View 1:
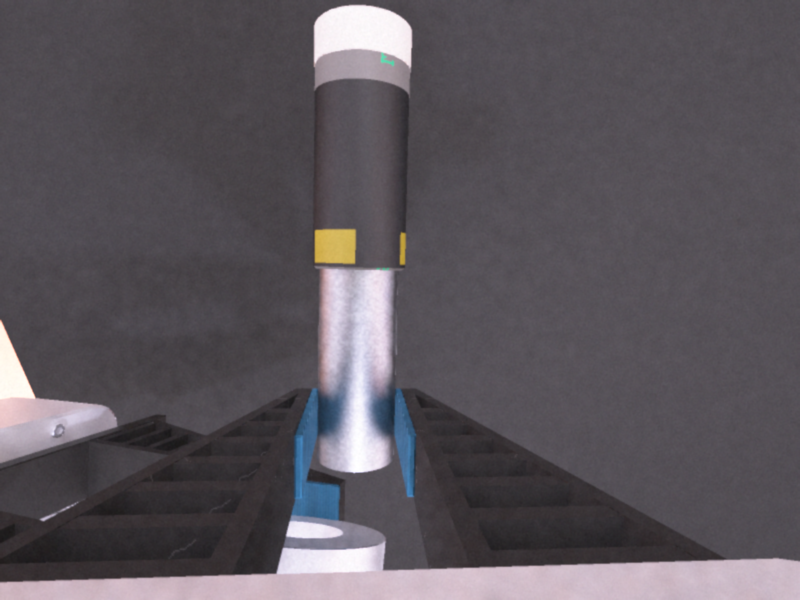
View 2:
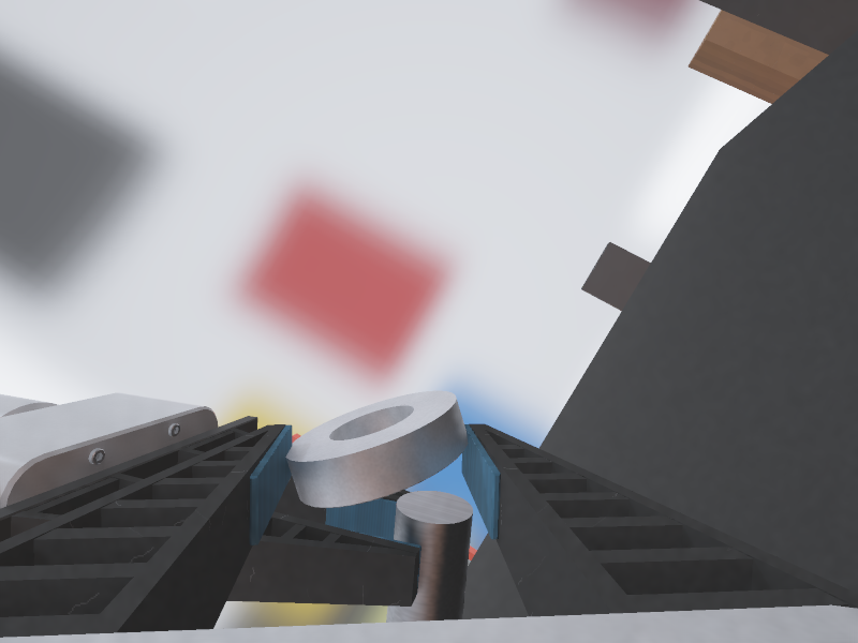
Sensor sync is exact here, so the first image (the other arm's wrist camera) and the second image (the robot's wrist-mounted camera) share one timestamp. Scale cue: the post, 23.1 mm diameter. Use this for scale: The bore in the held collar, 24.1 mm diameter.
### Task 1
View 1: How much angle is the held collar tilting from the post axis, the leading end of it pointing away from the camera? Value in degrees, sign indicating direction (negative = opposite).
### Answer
21
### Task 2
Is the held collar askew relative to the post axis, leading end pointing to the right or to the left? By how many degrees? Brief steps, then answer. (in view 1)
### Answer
Leading end at (300, 529)
10 mm back along its center line: (294, 569)
If it were straight, that would be at (299, 563)
The difference has a component of 4.6 px to the left
At about 3.69 px/mm, that's 4.6 / 3.69 = 1.2 mm
Its back end leans asin(1.2 / 10) = 7° that way, so its leading end points to the right
Answer: Right, 7 deg
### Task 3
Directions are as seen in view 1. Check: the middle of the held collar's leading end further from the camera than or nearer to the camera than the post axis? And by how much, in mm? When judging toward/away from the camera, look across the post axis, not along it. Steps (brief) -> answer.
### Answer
View 1: leading end at (300, 529), post at (355, 455)
View 2: leading end at (385, 462), post at (434, 506)
Let g be the gap along the axis, d the offset away from view 1's camera, and s the offset to the right in view 1
s ≈ -15.7 mm
In view 1 it looks 19.4 mm out along the axis: 0.92 g - 0.38 d - 0.02 s = 19.4
In view 2 it looks -14.8 mm across the axis (right is positive): 0.97 d + 0.26 s = -14.8
Solving: g = 16.2 mm, d = -11.0 mm
Answer: Nearer, 11.0 mm
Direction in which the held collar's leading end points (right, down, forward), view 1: [0.10, -0.95, 0.29]
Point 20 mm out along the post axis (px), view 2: (440, 441)
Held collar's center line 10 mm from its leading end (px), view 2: (374, 429)
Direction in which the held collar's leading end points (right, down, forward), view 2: [0.29, 0.95, 0.08]
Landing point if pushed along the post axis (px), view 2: (380, 519)
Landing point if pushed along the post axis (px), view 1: (300, 473)
